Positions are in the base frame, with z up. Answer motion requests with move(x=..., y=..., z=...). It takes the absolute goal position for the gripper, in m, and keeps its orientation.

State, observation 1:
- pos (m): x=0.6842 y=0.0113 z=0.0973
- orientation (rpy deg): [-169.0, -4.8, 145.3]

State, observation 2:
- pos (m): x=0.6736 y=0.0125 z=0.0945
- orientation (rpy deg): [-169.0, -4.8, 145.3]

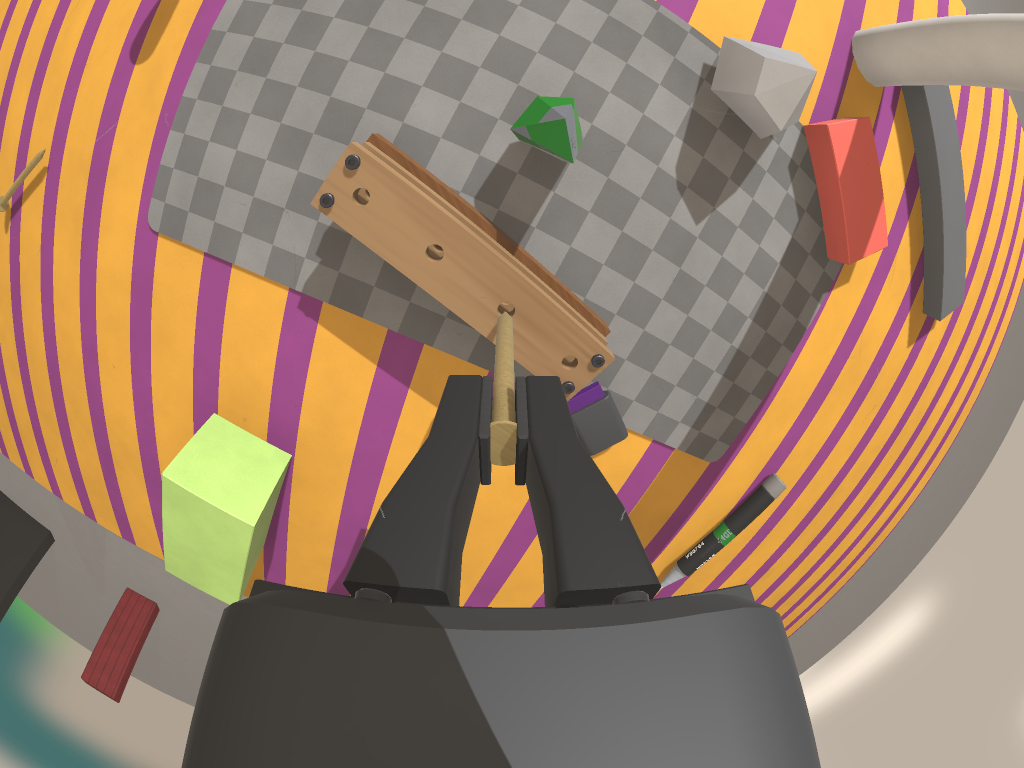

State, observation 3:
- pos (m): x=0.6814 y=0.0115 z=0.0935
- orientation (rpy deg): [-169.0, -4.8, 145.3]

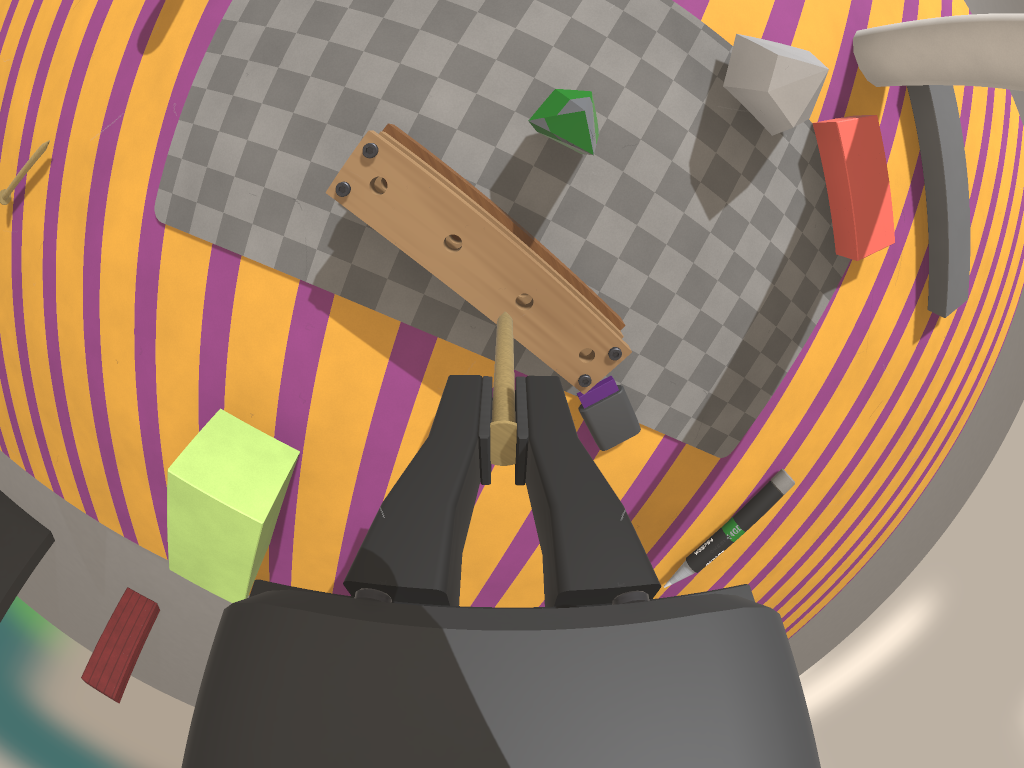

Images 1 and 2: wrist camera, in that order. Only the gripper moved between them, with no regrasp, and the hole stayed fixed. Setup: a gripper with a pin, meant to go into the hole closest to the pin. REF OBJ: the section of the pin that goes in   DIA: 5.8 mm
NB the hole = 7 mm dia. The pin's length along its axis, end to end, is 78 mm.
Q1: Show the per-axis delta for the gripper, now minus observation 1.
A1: x=-0.0028 y=0.0002 z=-0.0038

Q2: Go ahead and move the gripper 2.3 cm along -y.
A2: move(x=0.6814, y=-0.0115, z=0.0935)
